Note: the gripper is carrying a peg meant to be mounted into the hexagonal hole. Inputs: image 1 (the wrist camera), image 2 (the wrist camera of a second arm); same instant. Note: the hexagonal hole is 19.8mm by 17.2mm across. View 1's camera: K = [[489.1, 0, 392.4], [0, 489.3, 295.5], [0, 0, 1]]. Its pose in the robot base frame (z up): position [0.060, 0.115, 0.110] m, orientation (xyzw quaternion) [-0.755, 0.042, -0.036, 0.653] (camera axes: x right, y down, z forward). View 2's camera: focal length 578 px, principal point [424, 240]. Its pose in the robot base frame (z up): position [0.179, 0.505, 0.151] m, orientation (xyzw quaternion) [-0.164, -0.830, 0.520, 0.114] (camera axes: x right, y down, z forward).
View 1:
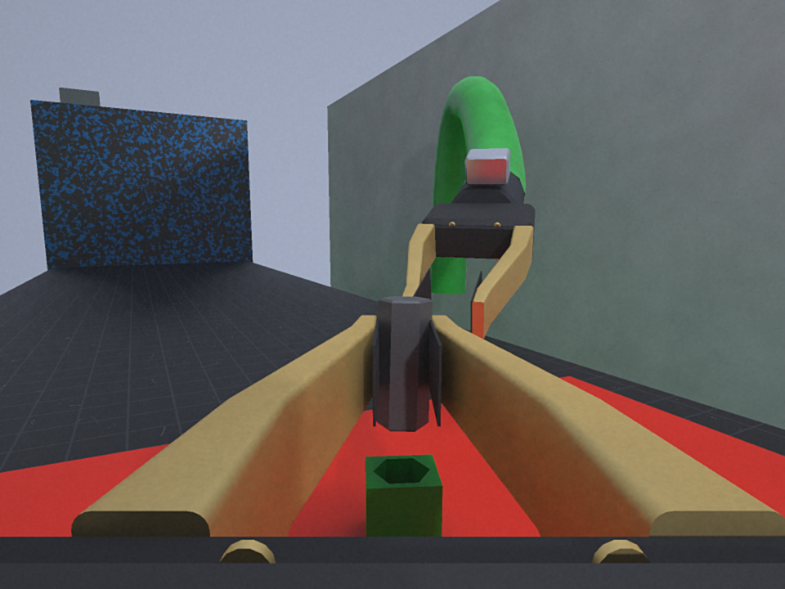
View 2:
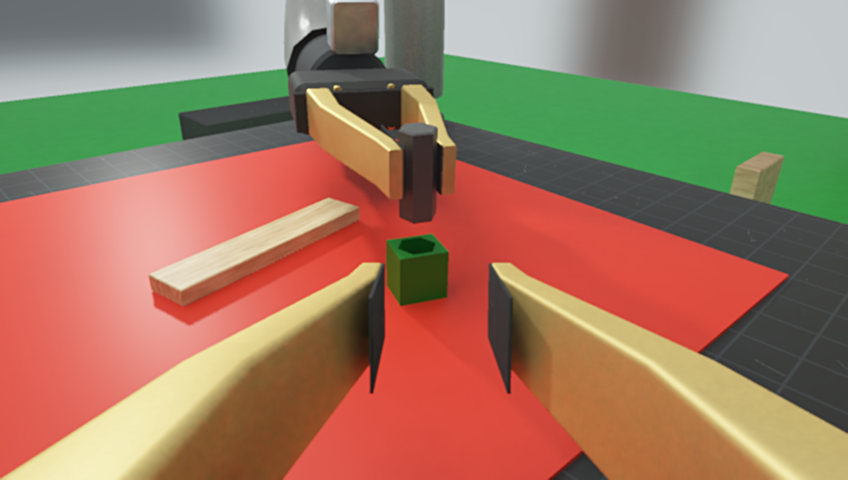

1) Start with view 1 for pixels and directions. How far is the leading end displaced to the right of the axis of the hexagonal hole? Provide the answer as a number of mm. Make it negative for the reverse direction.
0.1
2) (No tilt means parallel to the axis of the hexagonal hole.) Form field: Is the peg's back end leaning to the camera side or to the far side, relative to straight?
The back end leans 3° to the far side.
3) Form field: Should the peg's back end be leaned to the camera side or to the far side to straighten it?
The back end should be leaned 3° to the camera side.
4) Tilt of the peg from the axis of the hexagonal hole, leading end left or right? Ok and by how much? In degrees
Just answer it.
Left, 1 deg
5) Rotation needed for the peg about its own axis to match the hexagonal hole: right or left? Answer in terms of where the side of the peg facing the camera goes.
Right
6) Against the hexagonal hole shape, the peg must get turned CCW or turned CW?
CCW
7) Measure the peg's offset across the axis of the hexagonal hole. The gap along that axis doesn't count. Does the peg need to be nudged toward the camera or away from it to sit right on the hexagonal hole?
Toward it
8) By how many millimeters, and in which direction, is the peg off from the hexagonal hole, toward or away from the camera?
1.4 mm away from the camera
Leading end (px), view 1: [402, 423]
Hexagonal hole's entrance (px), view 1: [401, 470]
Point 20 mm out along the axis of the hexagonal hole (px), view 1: [401, 415]
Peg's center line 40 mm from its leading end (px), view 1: [405, 308]
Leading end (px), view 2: [417, 216]
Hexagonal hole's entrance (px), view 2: [416, 245]
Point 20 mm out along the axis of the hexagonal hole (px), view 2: [417, 207]
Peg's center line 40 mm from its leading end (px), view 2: [418, 134]
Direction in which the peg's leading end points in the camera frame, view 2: [-0.01, 0.88, 0.48]
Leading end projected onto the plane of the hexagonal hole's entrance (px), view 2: [417, 247]
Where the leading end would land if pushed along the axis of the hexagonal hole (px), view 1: [402, 468]
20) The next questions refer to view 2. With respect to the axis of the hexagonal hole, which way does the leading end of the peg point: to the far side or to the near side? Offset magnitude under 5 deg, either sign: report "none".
none
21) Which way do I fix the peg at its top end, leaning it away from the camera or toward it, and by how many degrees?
Away from the camera, 3°
